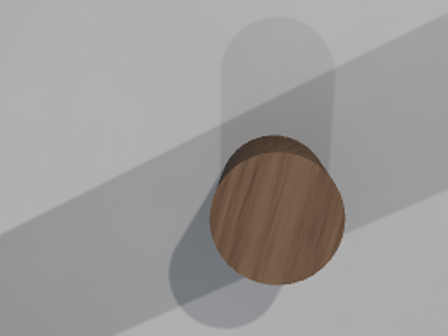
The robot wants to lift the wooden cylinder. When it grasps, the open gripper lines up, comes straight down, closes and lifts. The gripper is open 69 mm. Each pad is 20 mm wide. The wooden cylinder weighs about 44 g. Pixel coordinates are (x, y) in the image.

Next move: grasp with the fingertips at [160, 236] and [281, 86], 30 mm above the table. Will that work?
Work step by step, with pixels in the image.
Way in: clear.
The fingers overlap it by 19 mm from their tips.
They meet a corner or a slope.
That's too steep for friction to hold.
Answer: No
